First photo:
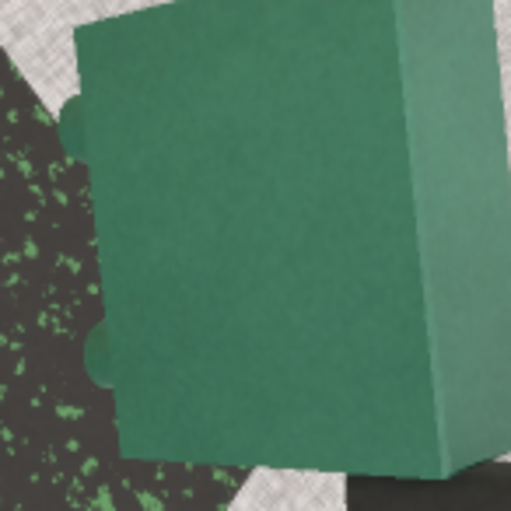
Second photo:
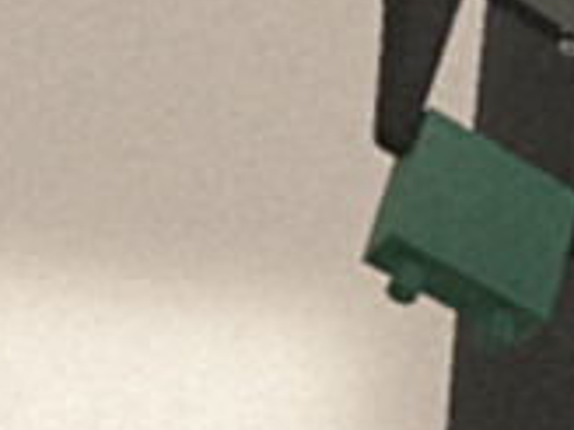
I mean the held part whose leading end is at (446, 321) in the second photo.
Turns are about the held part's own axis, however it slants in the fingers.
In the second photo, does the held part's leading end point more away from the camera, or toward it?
Toward
